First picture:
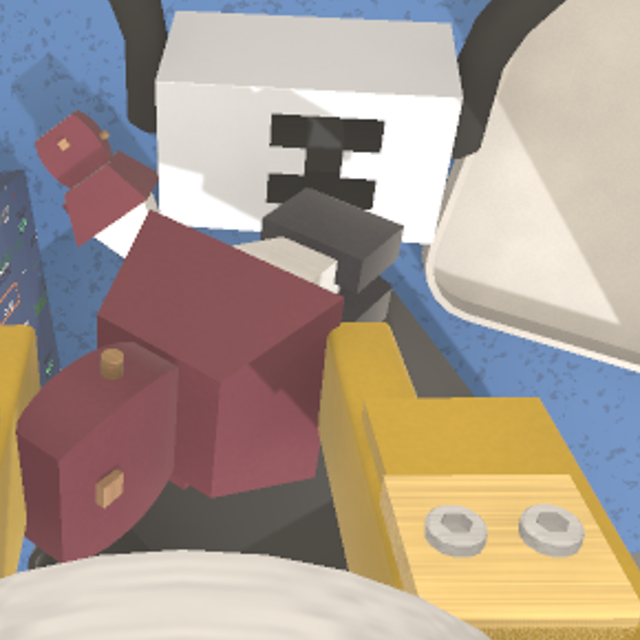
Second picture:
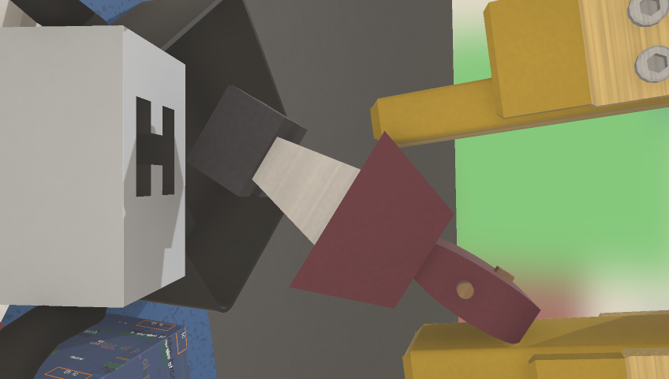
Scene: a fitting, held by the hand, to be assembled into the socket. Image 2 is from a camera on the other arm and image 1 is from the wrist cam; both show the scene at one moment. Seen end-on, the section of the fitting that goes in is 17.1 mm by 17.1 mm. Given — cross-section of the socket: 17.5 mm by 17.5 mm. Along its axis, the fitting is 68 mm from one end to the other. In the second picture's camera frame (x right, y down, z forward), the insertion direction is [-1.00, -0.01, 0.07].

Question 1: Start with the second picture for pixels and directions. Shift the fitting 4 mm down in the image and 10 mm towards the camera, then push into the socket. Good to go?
Not yet. Swing the fitting's rear end 30 degrees up in the image and 11 degrees away from the camera, pivoting on its leading end. Then make that move, and push it straight in.
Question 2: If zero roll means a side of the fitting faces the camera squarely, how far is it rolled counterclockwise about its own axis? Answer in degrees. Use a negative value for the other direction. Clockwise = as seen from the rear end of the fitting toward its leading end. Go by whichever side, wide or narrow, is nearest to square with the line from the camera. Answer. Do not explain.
6
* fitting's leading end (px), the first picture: (348, 250)
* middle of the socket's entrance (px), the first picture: (323, 163)
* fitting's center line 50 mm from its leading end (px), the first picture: (144, 415)
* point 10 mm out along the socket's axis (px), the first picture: (321, 200)
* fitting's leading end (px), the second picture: (224, 128)
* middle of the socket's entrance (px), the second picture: (156, 149)
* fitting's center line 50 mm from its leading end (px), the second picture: (434, 261)
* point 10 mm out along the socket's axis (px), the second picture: (208, 149)
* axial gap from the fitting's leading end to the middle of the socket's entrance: 10 mm
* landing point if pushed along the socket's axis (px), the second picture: (175, 128)
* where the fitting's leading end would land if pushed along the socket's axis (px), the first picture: (349, 210)
